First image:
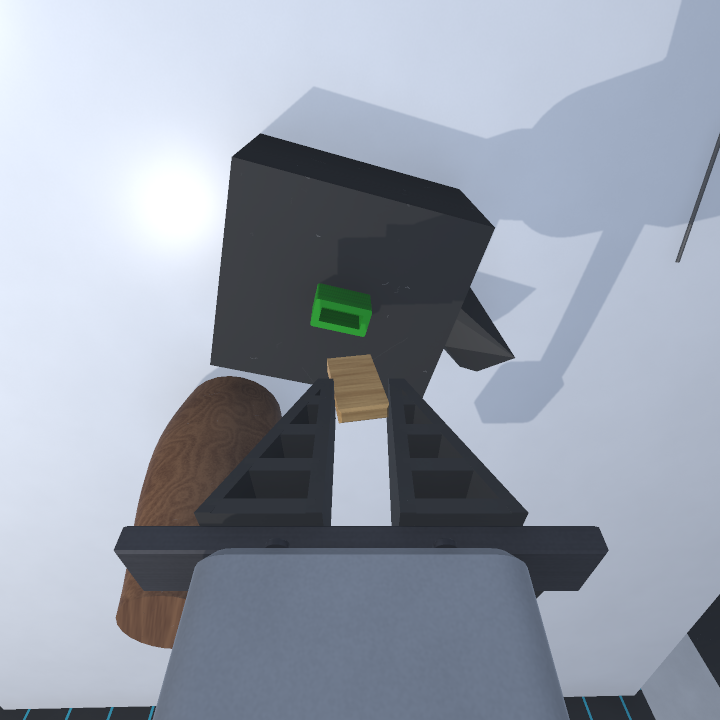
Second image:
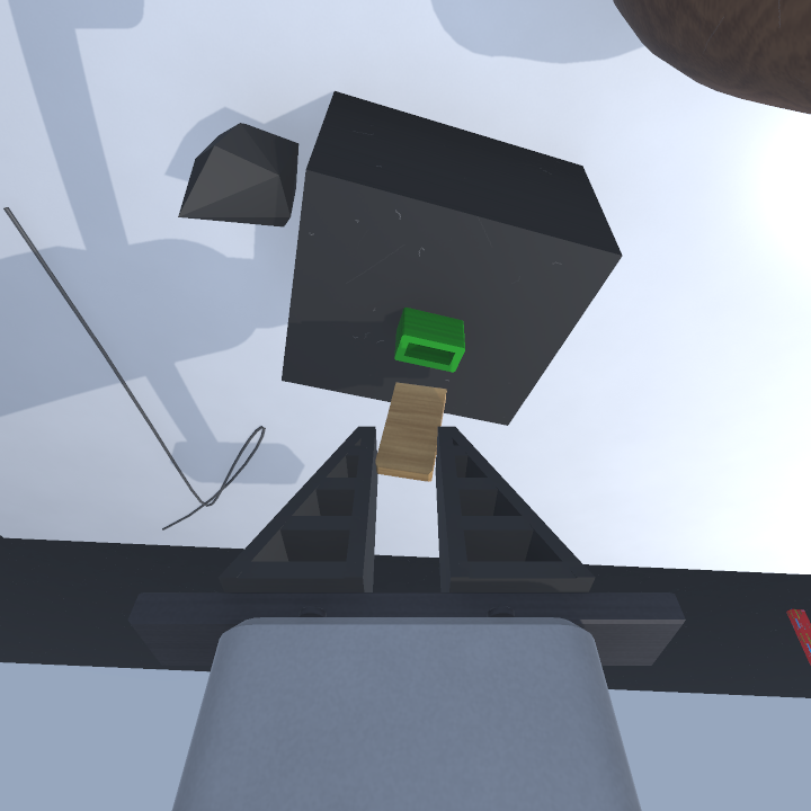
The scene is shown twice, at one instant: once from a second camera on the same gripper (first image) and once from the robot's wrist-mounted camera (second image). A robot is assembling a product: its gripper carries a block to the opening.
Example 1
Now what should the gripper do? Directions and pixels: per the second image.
Swing the block's rear end 9° right, pivoting on its leading end. Turn it 15° clockwise, as seen from its rear end. Shift the block 2.4 mm right and 5.6 mm to the far side. Then slide it straight in.
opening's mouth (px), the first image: [341, 318]
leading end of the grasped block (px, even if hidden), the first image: [348, 361]
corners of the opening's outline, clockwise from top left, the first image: [322, 306], [363, 315], [359, 329], [318, 320]
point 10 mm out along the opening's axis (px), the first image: [340, 331]
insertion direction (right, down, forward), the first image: [-0.03, -0.54, 0.84]
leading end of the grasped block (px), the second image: [421, 389]
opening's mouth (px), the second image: [429, 354]
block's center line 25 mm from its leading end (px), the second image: [406, 458]
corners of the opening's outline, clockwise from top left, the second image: [408, 342], [455, 352], [449, 365], [403, 355]
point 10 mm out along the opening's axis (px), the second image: [429, 375]
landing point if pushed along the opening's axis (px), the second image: [422, 341]
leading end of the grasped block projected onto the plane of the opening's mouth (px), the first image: [348, 331]
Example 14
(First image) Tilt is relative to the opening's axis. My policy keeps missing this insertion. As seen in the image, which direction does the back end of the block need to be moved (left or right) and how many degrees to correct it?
Left, 8 degrees
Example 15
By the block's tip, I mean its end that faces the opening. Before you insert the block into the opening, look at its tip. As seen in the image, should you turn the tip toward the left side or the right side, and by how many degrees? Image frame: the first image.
The right side, 8 degrees
